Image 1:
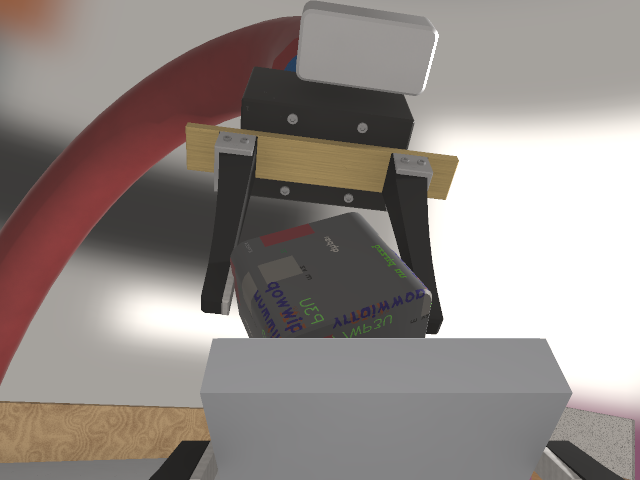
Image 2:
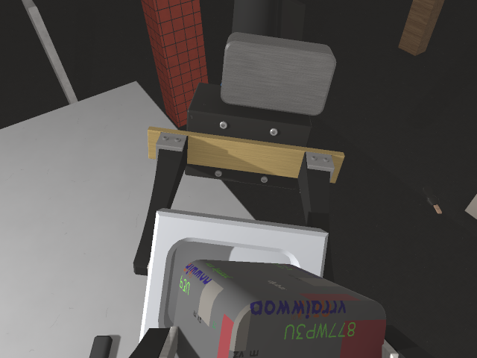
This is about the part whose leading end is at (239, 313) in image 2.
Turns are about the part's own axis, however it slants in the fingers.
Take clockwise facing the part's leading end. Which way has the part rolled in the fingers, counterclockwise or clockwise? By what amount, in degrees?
counterclockwise, 9°
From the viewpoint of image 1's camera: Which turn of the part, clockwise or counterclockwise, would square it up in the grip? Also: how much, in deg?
clockwise, 9°
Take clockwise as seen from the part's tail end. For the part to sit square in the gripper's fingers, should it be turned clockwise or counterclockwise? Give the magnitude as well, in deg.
counterclockwise, 9°
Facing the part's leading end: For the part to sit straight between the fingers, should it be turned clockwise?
yes
